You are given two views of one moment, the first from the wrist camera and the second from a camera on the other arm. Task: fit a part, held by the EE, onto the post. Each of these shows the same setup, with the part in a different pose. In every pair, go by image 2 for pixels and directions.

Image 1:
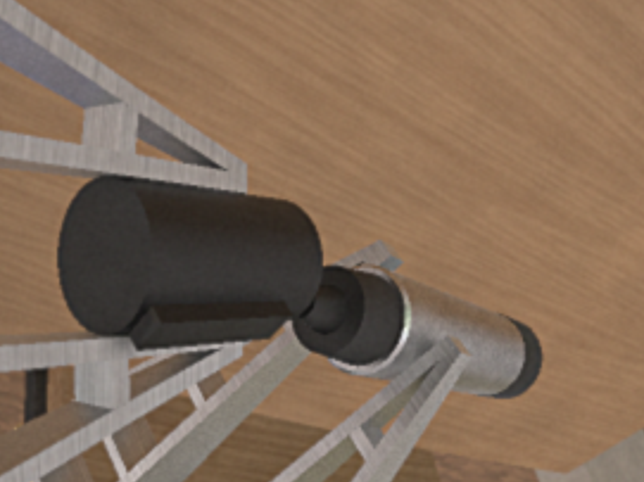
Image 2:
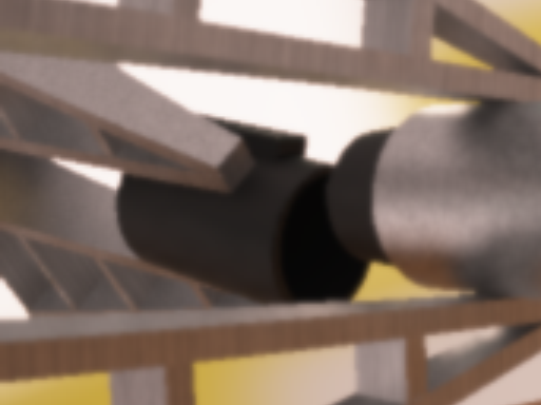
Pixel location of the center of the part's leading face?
(328, 242)
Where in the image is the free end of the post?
(341, 195)
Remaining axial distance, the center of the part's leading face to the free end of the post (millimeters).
4.7 mm

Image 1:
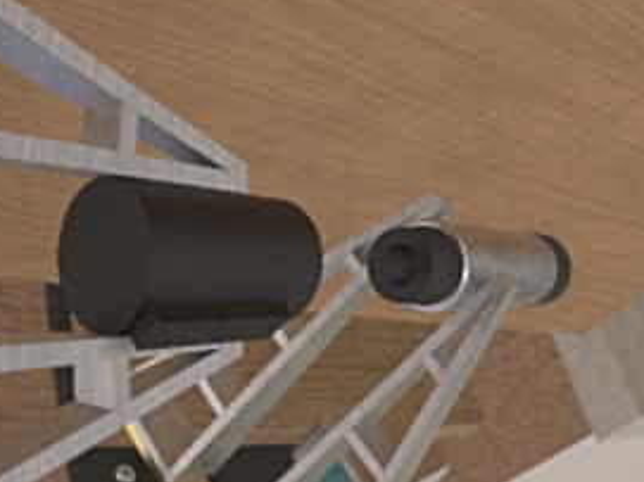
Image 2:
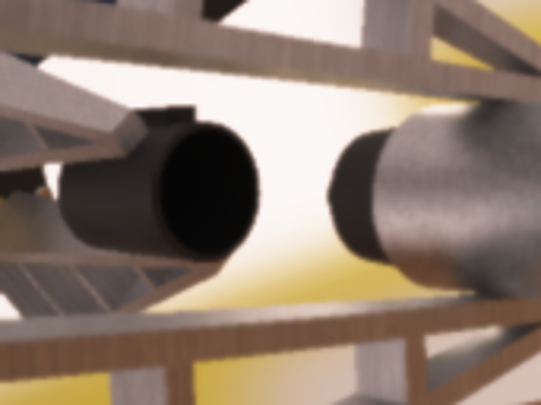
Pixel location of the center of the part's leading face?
(209, 191)
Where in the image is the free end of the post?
(341, 195)
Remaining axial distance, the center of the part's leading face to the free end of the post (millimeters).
29.6 mm

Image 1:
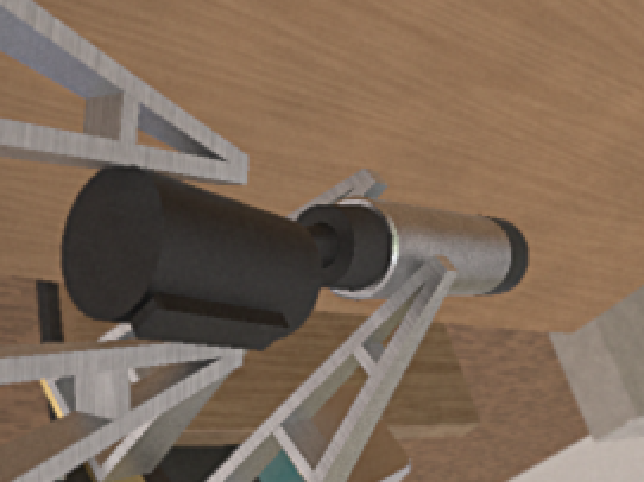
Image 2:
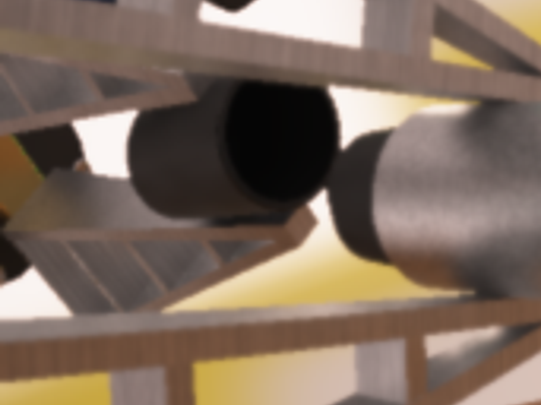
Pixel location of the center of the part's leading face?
(282, 133)
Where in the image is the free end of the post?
(341, 195)
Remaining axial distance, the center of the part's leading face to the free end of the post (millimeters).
11.7 mm
